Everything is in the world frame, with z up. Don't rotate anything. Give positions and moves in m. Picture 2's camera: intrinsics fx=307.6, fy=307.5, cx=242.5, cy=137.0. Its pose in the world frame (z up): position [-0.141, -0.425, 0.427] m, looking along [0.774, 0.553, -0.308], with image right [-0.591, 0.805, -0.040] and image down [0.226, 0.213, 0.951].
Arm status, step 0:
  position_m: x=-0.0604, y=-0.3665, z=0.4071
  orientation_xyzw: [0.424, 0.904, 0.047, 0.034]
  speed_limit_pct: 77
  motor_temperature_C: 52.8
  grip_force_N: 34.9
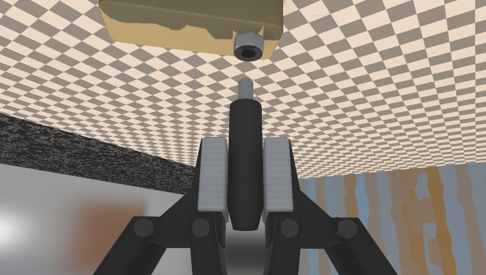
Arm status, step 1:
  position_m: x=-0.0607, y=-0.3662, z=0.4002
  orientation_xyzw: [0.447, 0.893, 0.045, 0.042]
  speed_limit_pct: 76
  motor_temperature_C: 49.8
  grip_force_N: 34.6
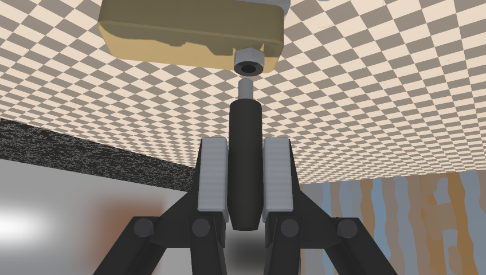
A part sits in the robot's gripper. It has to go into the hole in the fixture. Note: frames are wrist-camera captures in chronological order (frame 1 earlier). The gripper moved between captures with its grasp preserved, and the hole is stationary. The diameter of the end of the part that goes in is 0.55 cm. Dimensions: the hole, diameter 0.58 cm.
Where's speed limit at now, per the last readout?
76%

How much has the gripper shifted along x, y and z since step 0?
x=-0.0003, y=0.0003, z=-0.0069
